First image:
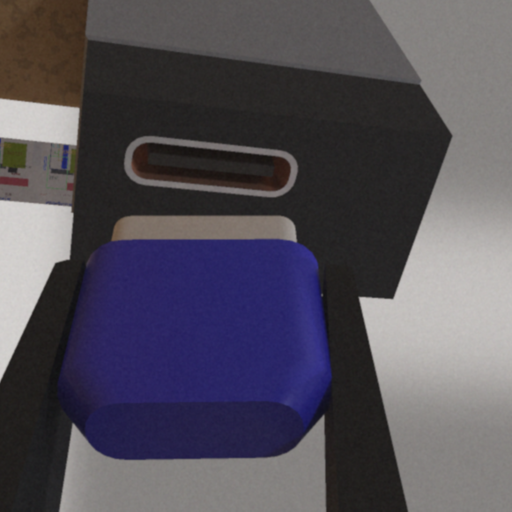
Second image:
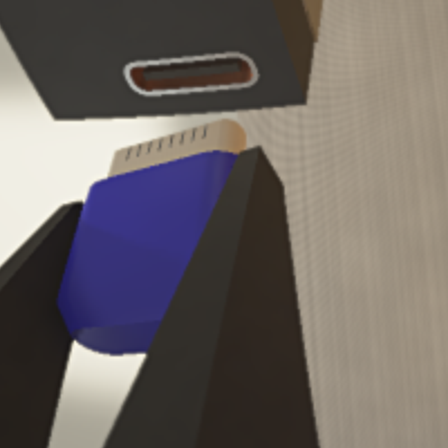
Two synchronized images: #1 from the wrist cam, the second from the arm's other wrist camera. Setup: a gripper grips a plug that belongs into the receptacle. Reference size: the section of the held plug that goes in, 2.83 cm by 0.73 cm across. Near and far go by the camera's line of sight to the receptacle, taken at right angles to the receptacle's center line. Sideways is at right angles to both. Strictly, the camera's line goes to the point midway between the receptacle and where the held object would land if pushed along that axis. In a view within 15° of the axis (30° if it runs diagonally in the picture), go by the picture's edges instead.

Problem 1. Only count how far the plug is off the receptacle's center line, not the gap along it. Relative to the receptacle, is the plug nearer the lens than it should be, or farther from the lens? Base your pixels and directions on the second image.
Nearer
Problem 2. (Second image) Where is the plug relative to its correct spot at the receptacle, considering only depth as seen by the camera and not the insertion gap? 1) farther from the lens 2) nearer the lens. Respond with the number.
2
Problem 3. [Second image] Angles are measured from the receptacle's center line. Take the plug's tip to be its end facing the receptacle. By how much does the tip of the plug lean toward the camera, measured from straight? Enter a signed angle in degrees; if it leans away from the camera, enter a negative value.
-3°
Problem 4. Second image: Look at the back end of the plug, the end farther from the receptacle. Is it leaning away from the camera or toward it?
Toward it
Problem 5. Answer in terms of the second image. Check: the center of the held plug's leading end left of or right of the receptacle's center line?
right
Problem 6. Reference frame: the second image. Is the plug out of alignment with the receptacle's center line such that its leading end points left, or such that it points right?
left
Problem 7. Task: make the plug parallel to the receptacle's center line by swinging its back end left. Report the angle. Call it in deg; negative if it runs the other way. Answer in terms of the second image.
5
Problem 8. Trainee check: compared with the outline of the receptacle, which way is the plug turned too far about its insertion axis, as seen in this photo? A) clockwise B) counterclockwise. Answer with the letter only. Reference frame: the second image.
B
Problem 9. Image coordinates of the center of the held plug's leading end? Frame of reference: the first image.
[205, 234]
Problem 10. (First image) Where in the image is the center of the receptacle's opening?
[212, 167]
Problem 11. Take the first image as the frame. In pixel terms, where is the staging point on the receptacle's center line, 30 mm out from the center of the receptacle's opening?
[229, 270]
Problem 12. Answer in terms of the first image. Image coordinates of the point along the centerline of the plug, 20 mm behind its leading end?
[201, 316]
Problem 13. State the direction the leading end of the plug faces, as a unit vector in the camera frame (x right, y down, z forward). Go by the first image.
[-0.04, -0.58, 0.82]
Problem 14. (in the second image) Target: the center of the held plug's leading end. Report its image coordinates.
[177, 146]
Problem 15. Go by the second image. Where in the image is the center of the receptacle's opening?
[189, 75]
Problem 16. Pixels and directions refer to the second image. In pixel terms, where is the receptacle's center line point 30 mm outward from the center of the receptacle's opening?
[151, 181]
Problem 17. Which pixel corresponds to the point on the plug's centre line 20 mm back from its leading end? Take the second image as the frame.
[162, 230]
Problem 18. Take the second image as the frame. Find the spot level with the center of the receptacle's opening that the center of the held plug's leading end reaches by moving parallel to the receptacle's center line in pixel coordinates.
[201, 74]
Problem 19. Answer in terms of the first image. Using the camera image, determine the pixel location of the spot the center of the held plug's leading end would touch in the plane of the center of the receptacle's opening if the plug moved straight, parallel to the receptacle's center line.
[196, 165]
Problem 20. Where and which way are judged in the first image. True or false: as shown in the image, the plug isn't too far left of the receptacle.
False
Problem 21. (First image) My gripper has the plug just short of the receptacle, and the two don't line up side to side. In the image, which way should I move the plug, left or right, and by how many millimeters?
Right, 3 mm
